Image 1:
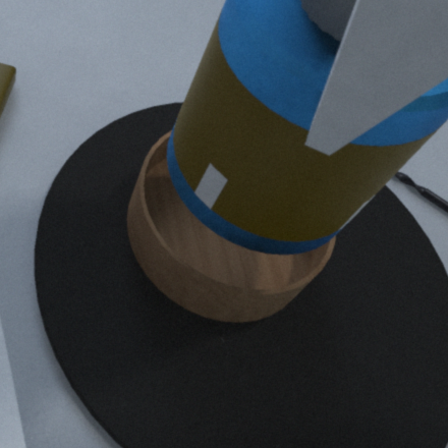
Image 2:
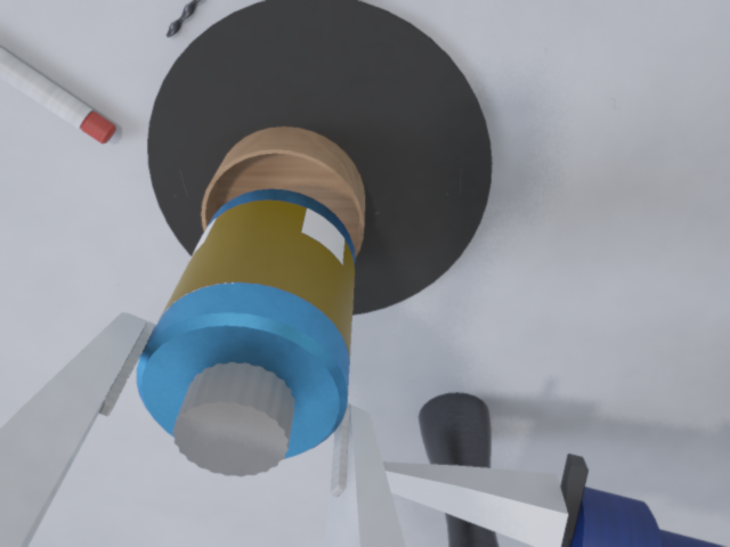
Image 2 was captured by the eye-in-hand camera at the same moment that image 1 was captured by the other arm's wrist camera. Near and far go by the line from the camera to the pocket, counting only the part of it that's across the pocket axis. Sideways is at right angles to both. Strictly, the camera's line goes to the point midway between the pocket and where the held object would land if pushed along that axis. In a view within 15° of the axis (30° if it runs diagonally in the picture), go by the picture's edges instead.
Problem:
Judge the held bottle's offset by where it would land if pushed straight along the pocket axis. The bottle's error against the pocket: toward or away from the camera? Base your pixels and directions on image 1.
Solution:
Toward
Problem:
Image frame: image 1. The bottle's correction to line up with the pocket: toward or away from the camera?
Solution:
Away
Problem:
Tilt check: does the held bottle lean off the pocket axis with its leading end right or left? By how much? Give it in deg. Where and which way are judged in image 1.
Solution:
0°
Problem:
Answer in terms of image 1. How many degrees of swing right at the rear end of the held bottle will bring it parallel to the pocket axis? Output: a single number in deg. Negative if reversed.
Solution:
0
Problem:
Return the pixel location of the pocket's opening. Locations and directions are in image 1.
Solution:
[236, 198]
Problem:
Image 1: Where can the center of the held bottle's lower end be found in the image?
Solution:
[254, 172]
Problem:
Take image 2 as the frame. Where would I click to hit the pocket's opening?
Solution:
[283, 226]
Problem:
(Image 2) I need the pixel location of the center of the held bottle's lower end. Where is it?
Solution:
[280, 254]
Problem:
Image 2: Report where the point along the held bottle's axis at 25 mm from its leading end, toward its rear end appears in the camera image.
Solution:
[269, 297]
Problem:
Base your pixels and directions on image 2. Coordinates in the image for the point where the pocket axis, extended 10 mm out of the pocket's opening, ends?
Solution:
[279, 240]
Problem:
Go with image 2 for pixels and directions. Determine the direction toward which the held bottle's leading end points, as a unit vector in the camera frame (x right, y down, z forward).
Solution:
[0.01, -0.56, 0.83]
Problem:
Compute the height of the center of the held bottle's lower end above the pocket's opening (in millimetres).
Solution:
18.3
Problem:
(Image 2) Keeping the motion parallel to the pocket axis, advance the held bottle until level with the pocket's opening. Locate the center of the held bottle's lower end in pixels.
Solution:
[287, 228]
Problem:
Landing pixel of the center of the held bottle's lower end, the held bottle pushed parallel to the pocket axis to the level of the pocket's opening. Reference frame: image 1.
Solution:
[235, 203]
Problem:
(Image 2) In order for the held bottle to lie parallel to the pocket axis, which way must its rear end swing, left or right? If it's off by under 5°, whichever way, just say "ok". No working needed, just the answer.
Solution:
ok
